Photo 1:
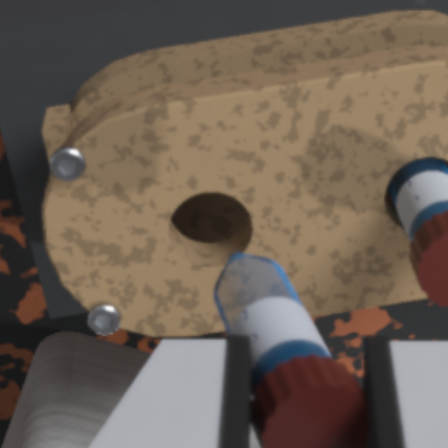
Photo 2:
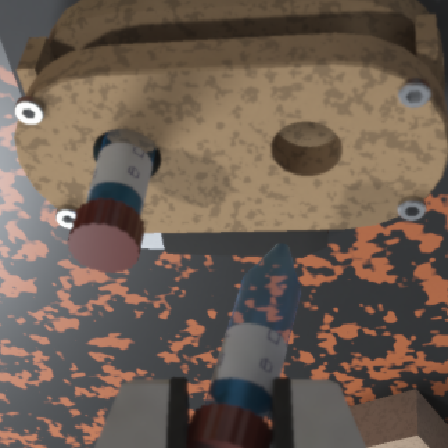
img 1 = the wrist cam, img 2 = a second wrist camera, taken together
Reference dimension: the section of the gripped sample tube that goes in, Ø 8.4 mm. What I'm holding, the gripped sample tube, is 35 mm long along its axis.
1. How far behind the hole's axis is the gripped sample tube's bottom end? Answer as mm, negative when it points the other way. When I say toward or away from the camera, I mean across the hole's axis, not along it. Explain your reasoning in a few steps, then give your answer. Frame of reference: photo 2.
Photo 2: tip at [282, 248], hole at [306, 149]
Photo 1: tip at [237, 260], hole at [210, 230]
Let g be the gap along the axis, d the offset away from photo 2's camera, and s the offset to the right in photo 2
s ≈ -2.4 mm
In photo 2 it looks 14.3 mm out along the axis: 0.66 g + 0.75 d + 0.01 s = 14.3
In photo 1 it looks 3.8 mm out along the axis: 0.45 g - 0.89 d - 0.06 s = 3.8
Solving: g = 16.7 mm, d = 4.4 mm
Answer: 4.4
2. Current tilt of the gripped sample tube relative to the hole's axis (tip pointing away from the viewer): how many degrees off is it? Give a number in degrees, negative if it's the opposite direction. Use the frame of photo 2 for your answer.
-2
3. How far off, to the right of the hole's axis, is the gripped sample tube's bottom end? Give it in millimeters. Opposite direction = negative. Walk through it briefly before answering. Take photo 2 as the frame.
Tip at [282, 248], hole at [306, 149]
Gap along the axis ≈ 16.7 mm
Pushed straight in, it lands at [289, 169]
Its miss has a component of 15.7 px to the left
Scale that way ≈ 6.5 px/mm
Offset = 15.7 / 6.5 = 2.4 mm
Answer: -2.4
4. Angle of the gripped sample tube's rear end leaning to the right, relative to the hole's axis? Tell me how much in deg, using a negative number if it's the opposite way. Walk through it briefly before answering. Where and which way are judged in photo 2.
Tip at [282, 248]
30 mm back along its center line: [233, 424]
If it were straight, that would be at [267, 425]
The difference has a component of 34.3 px to the left
At about 8.02 px/mm, that's 34.3 / 8.02 = 4.3 mm
Its rear end leans asin(4.3 / 30) = 8° that way, so its tip points to the right
Answer: -8
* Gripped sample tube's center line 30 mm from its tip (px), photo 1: [303, 401]
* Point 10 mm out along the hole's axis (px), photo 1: [214, 267]
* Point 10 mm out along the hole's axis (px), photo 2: [303, 195]
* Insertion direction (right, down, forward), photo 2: [0.10, -0.76, 0.64]
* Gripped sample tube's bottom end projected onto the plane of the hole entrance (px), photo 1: [228, 199]
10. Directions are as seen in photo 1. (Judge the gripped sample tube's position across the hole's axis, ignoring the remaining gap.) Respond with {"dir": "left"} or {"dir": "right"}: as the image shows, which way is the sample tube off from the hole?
{"dir": "right"}
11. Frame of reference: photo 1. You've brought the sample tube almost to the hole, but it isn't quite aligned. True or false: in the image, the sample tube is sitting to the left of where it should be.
False
